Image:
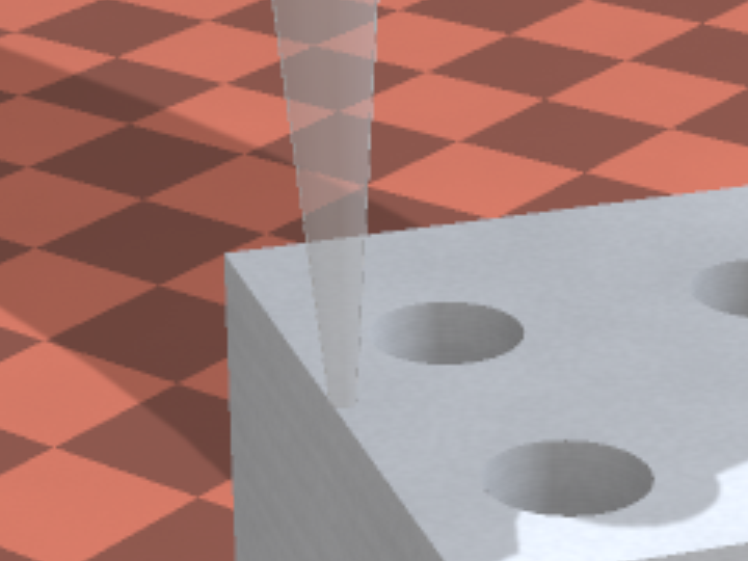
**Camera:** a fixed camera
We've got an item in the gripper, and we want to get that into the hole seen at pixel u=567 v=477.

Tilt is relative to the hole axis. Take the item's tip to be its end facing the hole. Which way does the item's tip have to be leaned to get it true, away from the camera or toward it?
Away

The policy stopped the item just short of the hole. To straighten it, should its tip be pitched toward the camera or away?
Its tip should be pitched away from the camera.

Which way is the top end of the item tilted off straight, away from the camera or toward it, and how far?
Away from the camera, 3 degrees

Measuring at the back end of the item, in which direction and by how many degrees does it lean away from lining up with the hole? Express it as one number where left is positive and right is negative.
+2°

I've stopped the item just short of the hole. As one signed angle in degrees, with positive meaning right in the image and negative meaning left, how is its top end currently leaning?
-2°

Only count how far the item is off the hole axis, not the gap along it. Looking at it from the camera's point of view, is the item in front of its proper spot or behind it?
behind

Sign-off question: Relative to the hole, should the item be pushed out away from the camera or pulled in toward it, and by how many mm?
In toward the camera, 8.6 mm

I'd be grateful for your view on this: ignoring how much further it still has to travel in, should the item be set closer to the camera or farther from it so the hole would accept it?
closer

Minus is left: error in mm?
-15.5 mm

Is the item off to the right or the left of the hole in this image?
The left
